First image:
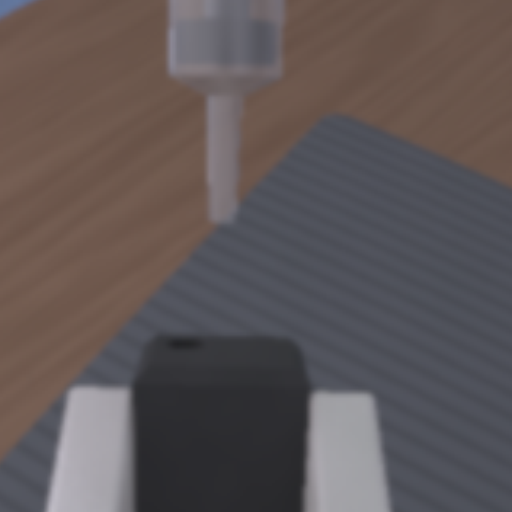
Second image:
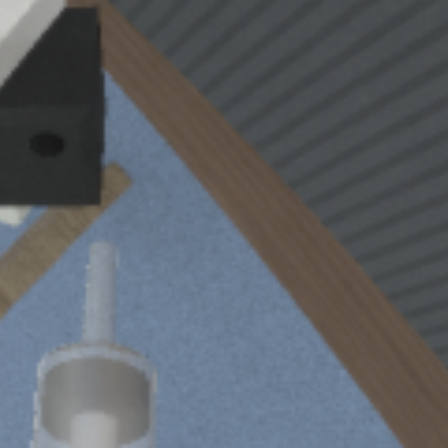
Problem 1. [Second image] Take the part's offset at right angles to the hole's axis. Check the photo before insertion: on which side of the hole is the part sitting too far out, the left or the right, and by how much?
The right, 9.4 mm
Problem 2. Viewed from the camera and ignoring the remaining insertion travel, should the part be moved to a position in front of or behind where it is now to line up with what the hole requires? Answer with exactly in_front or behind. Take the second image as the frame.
in_front
